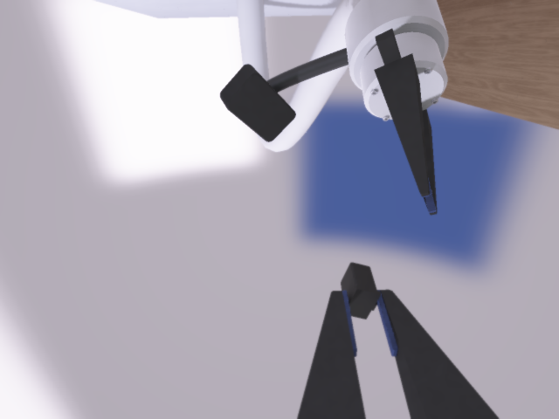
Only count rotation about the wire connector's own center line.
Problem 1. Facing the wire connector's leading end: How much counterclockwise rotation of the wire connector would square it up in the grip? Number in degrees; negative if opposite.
-19

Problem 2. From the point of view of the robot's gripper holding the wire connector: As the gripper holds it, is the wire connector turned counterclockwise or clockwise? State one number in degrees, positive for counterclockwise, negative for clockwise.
-19

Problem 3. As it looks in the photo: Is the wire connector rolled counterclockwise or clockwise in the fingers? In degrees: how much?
19 degrees clockwise

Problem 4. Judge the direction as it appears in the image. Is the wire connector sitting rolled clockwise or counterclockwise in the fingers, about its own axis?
Clockwise
